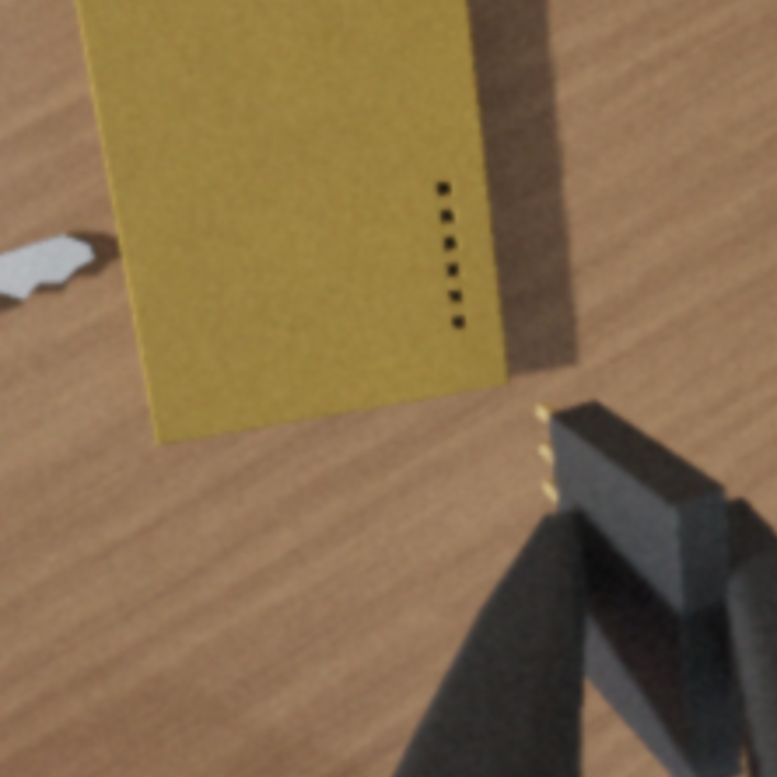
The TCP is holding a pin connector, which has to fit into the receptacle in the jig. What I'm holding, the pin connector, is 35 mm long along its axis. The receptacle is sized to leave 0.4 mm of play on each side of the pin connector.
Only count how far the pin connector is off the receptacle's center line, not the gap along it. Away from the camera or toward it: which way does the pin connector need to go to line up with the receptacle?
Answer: toward
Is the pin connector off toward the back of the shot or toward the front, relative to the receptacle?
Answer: Toward the back
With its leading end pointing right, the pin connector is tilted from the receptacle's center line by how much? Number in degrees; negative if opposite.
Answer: -14
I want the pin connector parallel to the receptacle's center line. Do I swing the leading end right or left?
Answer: right
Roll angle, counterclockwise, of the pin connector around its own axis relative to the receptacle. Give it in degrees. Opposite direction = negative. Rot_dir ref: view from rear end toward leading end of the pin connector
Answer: 0
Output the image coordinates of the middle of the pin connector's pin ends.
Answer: [552, 503]
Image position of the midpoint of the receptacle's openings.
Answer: [452, 256]
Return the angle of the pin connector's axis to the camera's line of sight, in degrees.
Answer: 36
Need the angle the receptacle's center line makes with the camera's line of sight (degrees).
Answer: 15
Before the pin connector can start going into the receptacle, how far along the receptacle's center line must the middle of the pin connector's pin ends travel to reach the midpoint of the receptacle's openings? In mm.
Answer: Can't tell exactly when looking along the axis: roughly 63 to 83 mm. A side view would settle it.
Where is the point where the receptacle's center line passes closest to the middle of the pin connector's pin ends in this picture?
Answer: [513, 398]
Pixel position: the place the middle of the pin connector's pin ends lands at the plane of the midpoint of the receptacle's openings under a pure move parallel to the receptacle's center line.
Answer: [479, 329]
